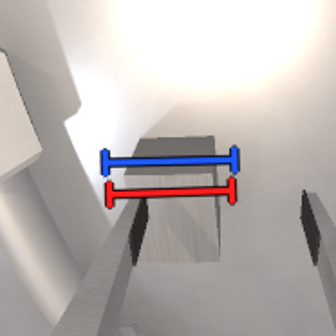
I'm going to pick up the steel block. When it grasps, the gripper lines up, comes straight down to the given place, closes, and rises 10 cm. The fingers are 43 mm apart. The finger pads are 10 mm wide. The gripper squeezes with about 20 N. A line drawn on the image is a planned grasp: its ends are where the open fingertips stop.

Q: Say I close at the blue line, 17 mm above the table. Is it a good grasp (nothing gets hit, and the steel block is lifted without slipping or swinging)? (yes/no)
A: yes
